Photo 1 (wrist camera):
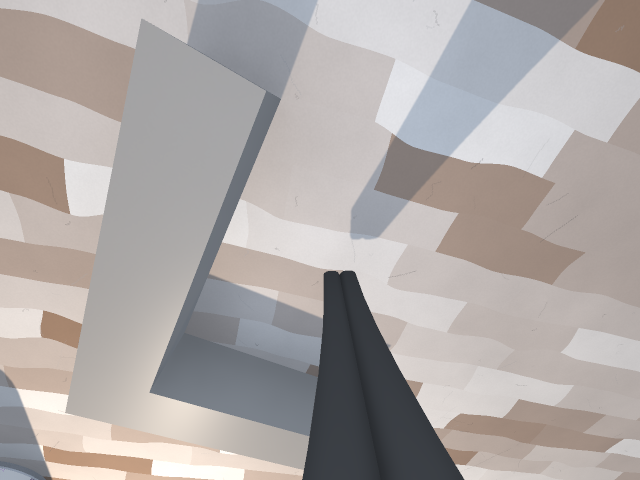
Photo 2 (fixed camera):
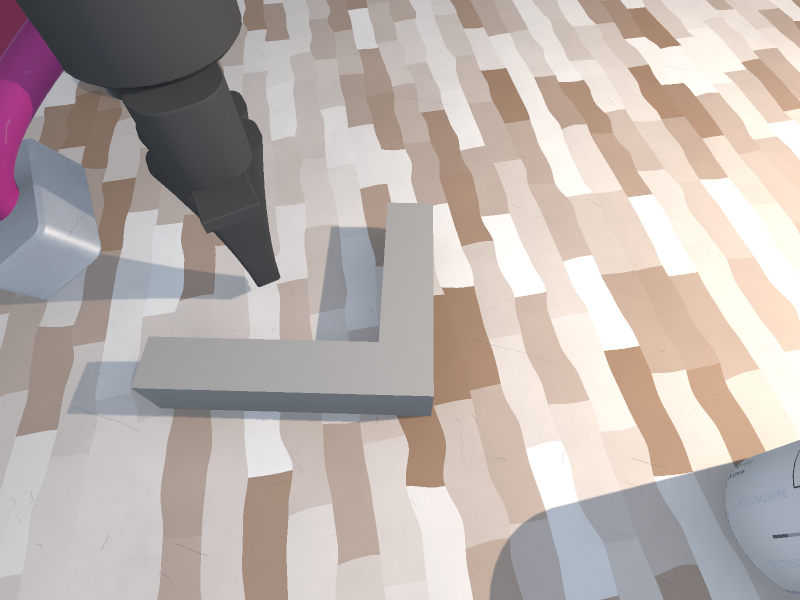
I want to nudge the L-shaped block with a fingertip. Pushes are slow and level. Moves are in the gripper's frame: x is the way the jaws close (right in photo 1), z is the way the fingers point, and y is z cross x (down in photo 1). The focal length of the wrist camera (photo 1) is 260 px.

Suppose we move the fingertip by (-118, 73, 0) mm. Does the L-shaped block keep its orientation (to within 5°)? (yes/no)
no

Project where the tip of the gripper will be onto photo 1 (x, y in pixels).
(114, 402)

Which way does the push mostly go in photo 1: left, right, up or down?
left
